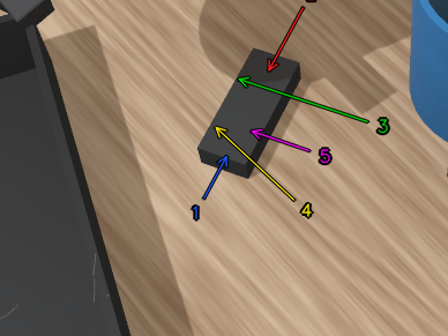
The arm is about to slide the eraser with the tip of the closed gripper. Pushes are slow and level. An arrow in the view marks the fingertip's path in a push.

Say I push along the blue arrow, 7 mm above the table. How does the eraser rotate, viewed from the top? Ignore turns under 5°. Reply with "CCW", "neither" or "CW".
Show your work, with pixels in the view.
The push goes from (203, 198) to (226, 156).
In the view, it goes mostly up.
The center of mass is at (250, 111).
The push's line passes through the center of mass.
Pushing up, through the center of mass, slides it with almost no turn.
Answer: neither
